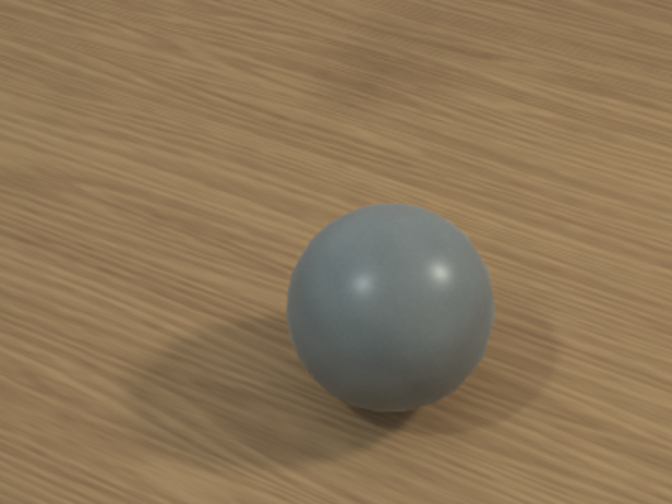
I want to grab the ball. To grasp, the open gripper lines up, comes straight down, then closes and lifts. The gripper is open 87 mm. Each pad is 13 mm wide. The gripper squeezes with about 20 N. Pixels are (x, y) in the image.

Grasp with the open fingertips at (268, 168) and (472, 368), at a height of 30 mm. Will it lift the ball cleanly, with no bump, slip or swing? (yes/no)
yes
